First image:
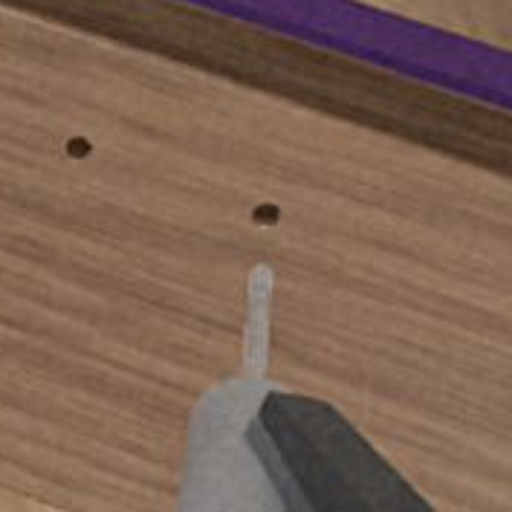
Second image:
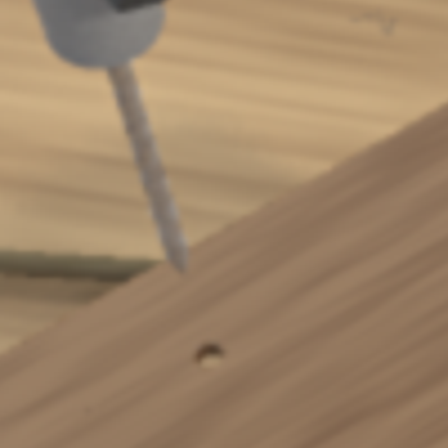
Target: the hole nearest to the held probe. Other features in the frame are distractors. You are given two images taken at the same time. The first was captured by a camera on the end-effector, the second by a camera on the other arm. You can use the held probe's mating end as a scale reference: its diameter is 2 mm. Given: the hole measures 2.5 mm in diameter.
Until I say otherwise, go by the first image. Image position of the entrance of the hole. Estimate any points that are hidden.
[266, 215]
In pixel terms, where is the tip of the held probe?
[262, 263]
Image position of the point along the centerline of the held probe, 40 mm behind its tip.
[245, 452]
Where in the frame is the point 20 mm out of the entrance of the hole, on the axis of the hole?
[259, 290]
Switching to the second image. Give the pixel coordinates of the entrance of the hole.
[208, 355]
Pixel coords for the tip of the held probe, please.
[183, 274]
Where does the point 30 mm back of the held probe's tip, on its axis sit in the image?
[117, 62]
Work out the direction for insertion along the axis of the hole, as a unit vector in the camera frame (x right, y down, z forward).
[0.05, 0.53, 0.84]
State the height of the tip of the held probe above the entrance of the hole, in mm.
13.3 mm
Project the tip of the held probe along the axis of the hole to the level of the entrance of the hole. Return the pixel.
[209, 355]
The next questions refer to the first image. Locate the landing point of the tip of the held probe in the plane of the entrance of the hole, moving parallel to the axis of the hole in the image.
[266, 215]
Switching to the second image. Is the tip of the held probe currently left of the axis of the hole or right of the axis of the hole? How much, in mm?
0.0 mm
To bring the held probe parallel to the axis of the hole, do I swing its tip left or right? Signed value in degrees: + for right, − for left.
0
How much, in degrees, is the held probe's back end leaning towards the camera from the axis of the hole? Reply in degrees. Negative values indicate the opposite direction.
0
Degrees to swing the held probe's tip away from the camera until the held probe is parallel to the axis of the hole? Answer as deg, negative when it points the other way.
0
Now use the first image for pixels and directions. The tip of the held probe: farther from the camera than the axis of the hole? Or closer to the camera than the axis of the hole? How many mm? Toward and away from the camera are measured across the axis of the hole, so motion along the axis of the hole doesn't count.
0.0 mm
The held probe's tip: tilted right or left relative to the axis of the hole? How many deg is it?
0 degrees
